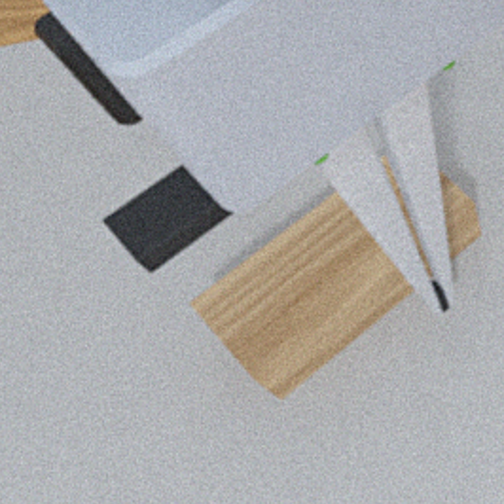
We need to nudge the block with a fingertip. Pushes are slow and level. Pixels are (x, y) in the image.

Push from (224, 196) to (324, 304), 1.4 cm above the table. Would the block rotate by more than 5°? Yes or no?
Yes
